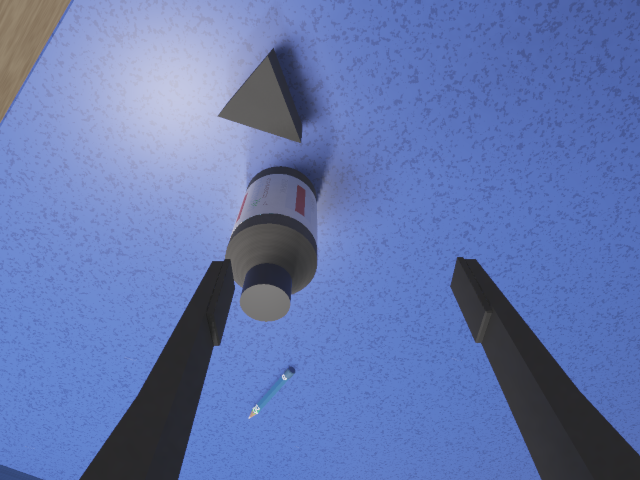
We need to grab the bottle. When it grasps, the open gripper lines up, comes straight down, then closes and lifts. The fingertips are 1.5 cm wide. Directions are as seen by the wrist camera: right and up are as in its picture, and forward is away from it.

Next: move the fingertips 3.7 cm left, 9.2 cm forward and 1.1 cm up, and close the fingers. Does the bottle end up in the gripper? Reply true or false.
true

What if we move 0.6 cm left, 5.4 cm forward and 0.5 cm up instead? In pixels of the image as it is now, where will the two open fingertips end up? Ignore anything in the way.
(245, 255) and (405, 253)

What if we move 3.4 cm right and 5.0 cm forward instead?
(320, 265) and (484, 263)

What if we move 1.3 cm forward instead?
(240, 270) and (442, 269)

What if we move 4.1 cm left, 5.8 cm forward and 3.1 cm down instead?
(180, 322) and (339, 320)

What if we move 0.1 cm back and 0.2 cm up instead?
(232, 268) and (454, 267)

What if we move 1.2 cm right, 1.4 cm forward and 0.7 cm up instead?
(268, 252) and (469, 251)

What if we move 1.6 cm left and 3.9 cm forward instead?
(218, 266) and (392, 265)
